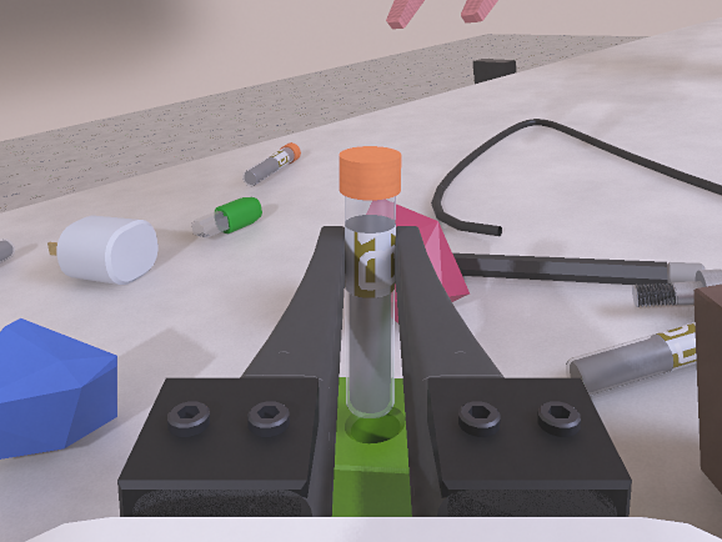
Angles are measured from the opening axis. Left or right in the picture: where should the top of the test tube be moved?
Left
